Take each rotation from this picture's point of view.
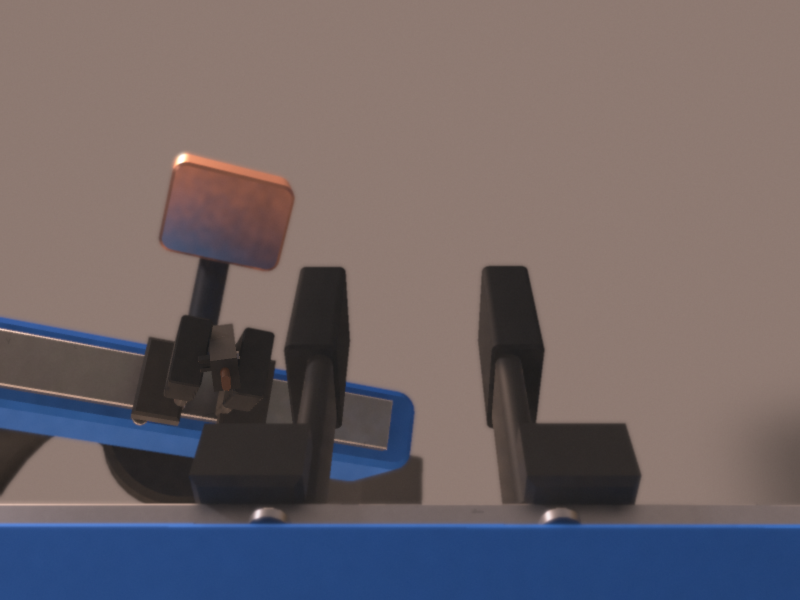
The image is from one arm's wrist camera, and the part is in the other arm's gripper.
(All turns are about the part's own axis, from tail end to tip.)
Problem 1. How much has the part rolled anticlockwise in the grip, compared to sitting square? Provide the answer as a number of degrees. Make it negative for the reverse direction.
19
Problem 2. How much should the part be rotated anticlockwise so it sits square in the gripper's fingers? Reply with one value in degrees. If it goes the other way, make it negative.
-19
